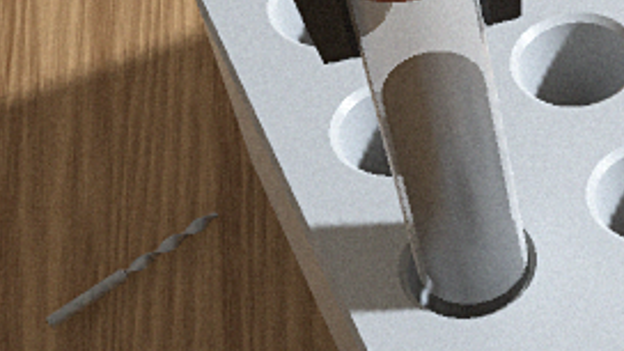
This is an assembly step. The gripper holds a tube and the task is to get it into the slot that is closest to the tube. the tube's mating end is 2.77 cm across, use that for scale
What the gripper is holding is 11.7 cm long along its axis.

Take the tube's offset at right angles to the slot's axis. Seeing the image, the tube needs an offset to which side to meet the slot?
The left

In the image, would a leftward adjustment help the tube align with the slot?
Yes
